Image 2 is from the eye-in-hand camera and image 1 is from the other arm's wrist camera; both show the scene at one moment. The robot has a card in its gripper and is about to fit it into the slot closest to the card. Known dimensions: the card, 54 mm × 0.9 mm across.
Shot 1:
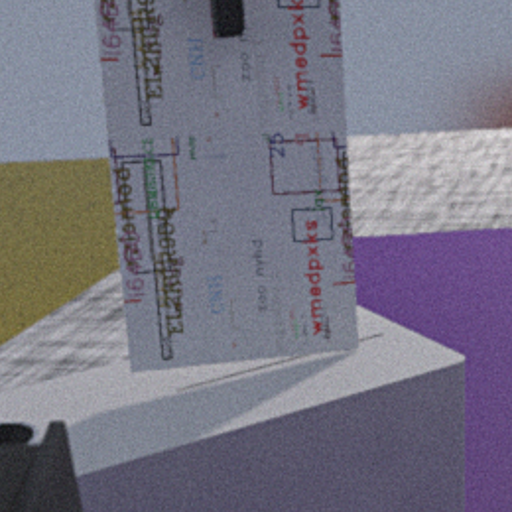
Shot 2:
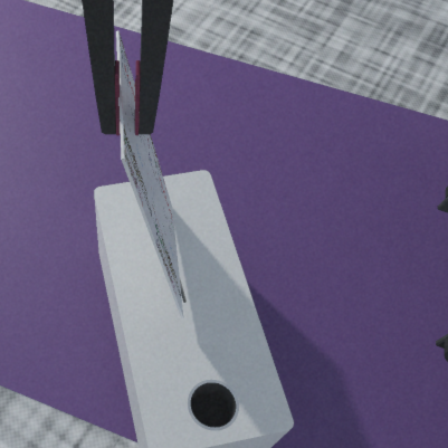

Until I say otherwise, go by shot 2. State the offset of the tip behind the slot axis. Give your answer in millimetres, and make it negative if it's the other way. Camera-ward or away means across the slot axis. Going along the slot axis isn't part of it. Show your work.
Shot 2: tip at (176, 259), slot at (169, 243)
Shot 1: tip at (248, 360), slot at (284, 361)
Let g be the gap along the axis, d the offset away from shot 2's camera, and s the offset to the right in shot 2
s ≈ 3.9 mm
In shot 2 it looks -5.9 mm out along the axis: 0.52 g + 0.85 d - 0.01 s = -5.9
In shot 1 it looks 0.9 mm out along the axis: 0.93 g + 0.03 d - 0.37 s = 0.9
Solving: g = 2.8 mm, d = -8.6 mm
=> -8.6
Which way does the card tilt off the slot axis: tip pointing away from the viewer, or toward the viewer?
toward
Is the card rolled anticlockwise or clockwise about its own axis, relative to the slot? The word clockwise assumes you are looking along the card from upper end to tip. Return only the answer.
clockwise
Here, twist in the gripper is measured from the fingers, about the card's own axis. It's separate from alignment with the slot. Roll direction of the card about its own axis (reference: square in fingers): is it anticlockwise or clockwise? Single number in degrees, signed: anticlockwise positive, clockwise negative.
2
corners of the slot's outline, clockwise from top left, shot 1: (179, 388), (377, 334), (380, 335), (181, 390)
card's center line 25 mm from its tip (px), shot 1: (239, 249)
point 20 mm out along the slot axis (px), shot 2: (172, 216)
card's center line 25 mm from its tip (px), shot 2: (164, 221)
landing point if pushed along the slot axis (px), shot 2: (176, 262)
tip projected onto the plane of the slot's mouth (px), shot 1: (249, 371)
